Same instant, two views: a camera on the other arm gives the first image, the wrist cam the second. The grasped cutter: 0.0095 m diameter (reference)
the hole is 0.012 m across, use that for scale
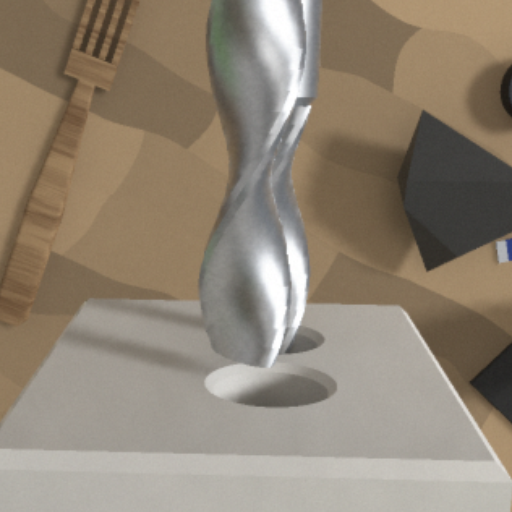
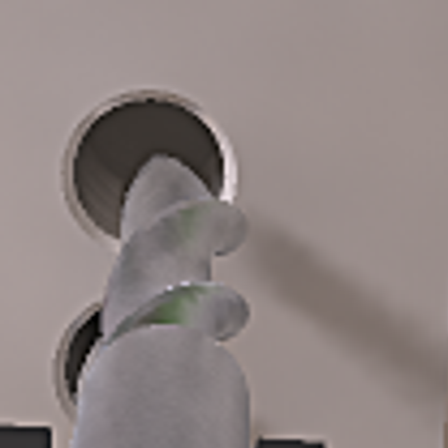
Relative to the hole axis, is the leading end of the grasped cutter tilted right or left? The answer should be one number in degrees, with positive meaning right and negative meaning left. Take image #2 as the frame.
+1.2
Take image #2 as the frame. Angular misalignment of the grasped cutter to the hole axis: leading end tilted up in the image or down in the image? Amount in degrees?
0.0°
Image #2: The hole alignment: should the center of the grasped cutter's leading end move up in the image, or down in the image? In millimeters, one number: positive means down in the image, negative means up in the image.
-1.9
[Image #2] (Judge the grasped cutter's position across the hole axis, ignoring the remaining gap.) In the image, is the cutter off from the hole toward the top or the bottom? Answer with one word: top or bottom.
bottom
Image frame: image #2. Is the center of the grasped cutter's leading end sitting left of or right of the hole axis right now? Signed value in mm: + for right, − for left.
+3.0
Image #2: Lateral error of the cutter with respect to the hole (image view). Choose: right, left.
Right
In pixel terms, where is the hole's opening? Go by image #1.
[270, 383]
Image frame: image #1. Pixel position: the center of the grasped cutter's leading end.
[241, 354]
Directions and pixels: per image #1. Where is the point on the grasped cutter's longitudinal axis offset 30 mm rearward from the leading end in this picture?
[255, 53]
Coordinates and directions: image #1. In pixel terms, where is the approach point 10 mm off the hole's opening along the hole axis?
[273, 289]
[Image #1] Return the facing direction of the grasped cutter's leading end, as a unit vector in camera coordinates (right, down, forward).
[-0.04, 0.96, 0.29]
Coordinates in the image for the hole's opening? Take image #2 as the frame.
[148, 175]
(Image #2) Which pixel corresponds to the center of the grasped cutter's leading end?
[186, 206]
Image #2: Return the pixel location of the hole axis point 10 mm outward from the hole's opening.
[146, 203]
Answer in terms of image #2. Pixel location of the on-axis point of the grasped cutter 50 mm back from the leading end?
[166, 401]
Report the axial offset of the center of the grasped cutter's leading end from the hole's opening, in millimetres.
2.5 mm
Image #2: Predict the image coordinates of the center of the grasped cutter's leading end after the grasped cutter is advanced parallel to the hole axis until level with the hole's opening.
[186, 199]
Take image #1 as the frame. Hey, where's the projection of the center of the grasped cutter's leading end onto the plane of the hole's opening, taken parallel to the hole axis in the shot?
[241, 376]
